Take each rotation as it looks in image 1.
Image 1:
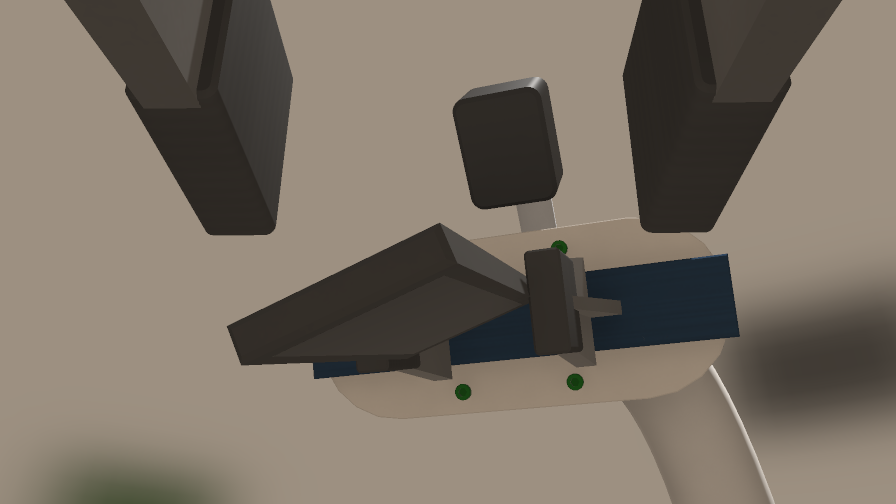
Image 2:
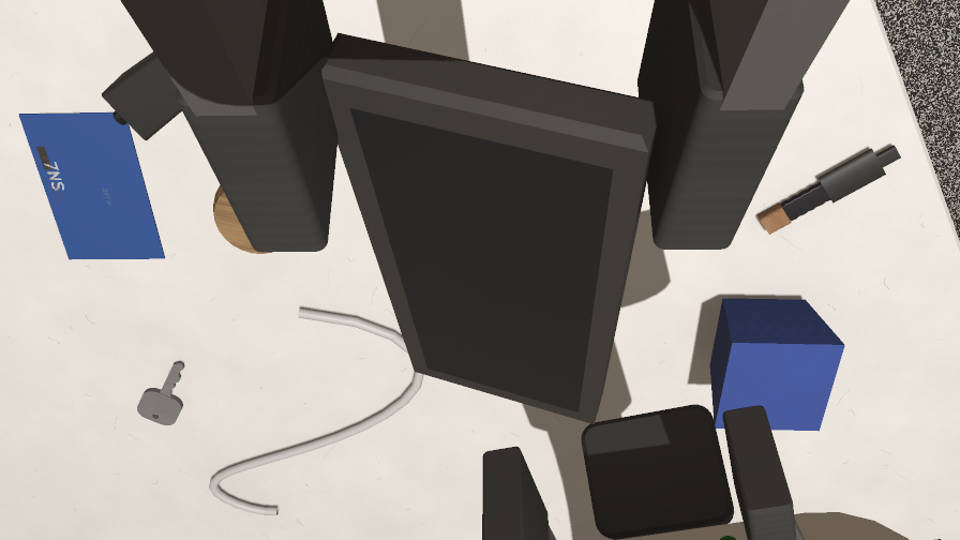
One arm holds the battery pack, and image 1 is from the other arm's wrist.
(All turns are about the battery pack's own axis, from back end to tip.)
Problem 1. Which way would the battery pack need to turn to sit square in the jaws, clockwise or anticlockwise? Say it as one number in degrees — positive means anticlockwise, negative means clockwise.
-18

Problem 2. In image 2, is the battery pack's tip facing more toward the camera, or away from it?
Away

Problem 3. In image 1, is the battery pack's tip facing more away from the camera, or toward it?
Toward

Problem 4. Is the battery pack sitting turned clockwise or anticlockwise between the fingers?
Anticlockwise
